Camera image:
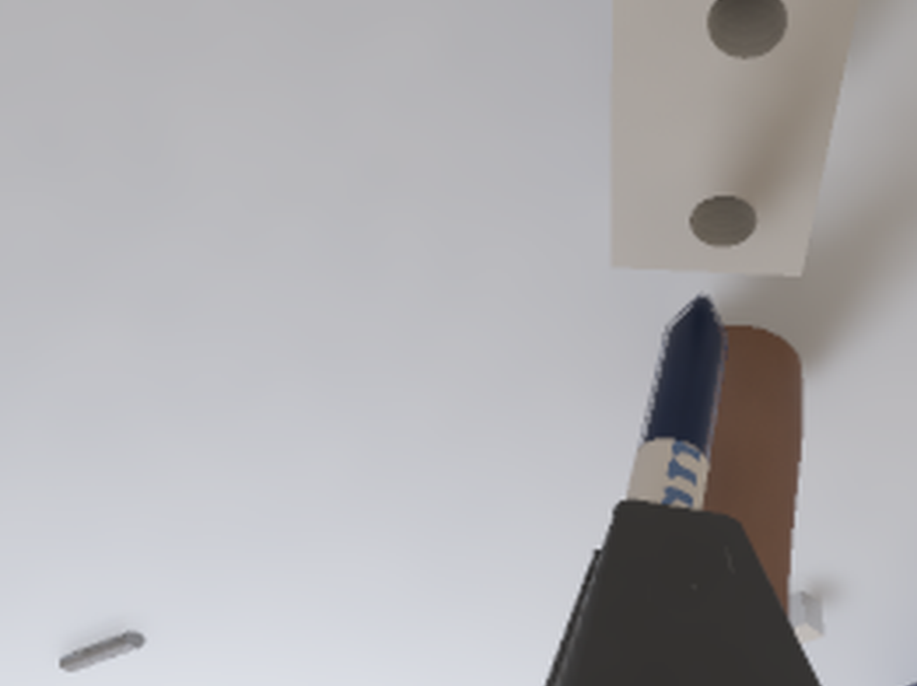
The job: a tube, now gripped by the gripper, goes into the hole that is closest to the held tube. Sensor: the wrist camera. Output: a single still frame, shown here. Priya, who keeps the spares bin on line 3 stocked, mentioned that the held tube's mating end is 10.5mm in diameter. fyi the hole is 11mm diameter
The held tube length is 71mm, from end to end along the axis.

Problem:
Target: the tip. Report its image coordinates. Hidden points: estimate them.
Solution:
[704, 298]

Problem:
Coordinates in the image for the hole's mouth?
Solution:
[723, 221]

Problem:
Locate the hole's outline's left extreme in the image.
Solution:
[689, 222]

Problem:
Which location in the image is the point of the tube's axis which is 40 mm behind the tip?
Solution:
[665, 491]

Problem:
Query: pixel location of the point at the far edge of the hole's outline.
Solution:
[723, 246]

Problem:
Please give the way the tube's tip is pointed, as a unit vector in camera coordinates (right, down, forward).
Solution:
[0.15, -0.70, 0.70]

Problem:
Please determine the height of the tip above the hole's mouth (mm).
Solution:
6.3 mm

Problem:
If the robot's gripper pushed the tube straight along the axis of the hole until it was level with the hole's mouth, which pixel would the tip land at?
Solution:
[703, 272]

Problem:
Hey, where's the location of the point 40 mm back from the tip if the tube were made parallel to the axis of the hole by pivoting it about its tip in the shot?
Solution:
[707, 500]

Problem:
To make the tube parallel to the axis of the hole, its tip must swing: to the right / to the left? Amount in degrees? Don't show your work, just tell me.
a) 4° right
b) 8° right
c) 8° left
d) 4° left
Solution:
c

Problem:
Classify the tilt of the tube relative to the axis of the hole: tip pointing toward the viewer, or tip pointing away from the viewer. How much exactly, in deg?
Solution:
Away, 3°

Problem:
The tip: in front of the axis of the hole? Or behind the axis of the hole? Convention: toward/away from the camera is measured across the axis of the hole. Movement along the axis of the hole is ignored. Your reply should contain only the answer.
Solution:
Behind

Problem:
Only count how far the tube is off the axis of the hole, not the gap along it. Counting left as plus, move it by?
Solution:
-3.6 mm

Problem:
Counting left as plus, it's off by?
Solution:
3.6 mm
